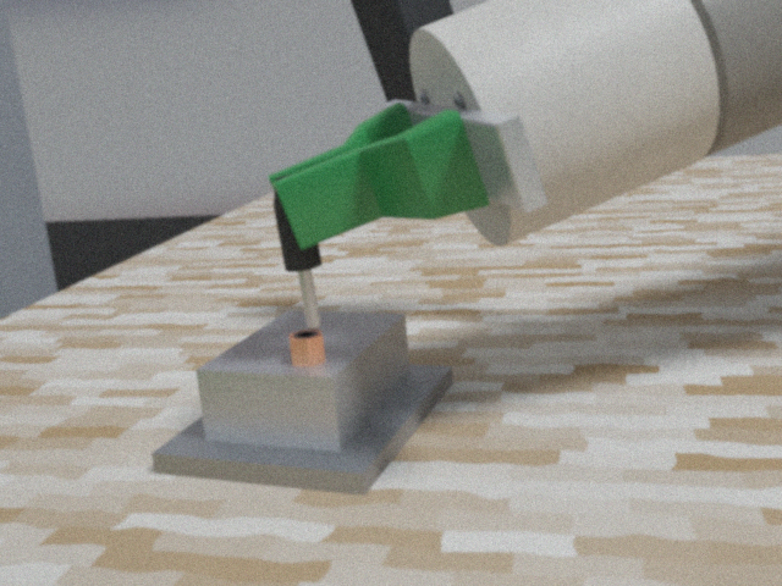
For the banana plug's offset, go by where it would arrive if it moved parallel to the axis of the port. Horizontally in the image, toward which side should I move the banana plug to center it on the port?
The left.
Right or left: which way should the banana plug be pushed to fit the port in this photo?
It should be pushed to the left.
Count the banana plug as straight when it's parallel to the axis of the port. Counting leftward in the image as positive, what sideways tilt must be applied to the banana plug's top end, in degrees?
-4°
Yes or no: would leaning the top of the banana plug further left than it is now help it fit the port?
no
